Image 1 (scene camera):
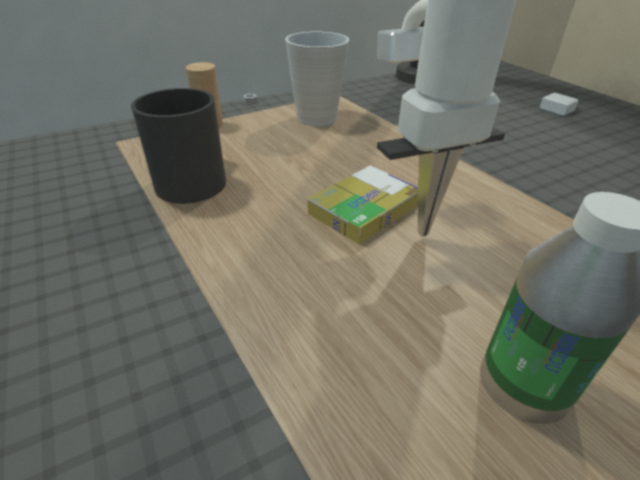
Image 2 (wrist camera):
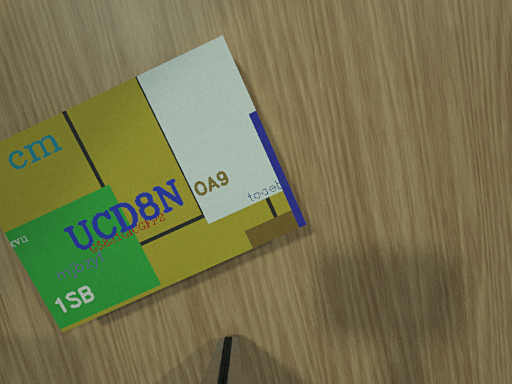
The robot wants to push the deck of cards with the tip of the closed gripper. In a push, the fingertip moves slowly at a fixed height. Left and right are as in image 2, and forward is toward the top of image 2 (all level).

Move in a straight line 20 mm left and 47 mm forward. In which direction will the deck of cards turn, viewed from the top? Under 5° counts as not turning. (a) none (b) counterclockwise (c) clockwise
a
